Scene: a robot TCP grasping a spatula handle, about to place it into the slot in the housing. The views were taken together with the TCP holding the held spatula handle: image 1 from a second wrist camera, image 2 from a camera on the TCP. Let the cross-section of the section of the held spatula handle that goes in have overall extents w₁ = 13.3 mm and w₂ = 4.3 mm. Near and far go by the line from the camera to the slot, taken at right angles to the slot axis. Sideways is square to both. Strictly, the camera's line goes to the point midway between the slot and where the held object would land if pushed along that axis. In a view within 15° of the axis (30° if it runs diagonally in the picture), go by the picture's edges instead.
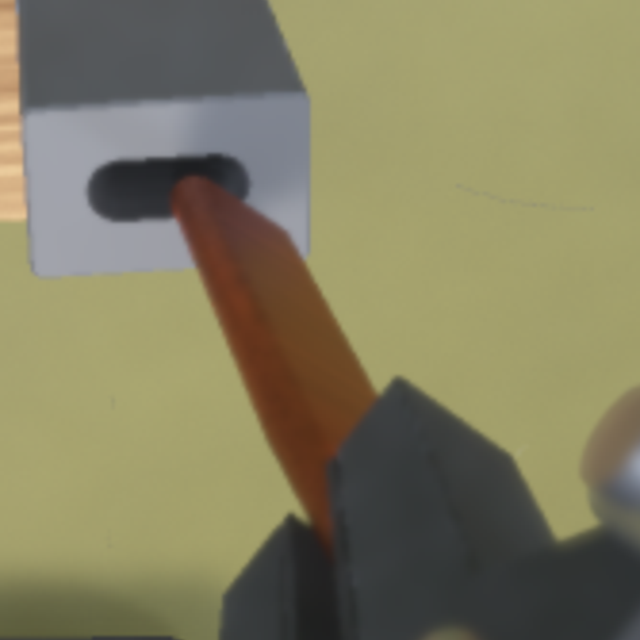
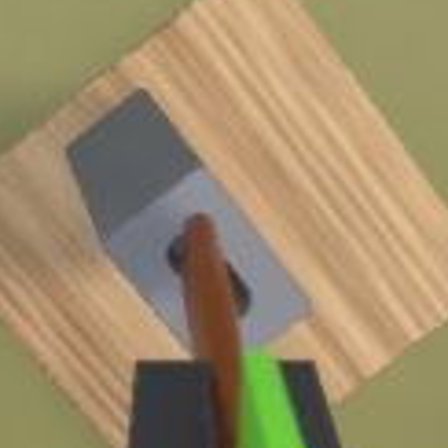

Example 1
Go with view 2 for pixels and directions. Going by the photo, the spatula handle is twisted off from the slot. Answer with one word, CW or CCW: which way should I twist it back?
CCW

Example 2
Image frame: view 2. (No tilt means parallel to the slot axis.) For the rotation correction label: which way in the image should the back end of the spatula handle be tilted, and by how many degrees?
Right, 5°

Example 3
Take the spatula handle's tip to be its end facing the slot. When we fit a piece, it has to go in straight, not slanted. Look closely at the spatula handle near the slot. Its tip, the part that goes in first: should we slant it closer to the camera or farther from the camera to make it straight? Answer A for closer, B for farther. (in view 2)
A

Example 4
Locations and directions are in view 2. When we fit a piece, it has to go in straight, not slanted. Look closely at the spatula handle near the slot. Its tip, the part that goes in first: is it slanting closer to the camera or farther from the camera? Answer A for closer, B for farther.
B

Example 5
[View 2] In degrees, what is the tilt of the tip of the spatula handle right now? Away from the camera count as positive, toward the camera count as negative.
+3°

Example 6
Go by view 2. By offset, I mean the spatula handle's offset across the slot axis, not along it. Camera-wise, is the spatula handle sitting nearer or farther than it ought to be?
nearer
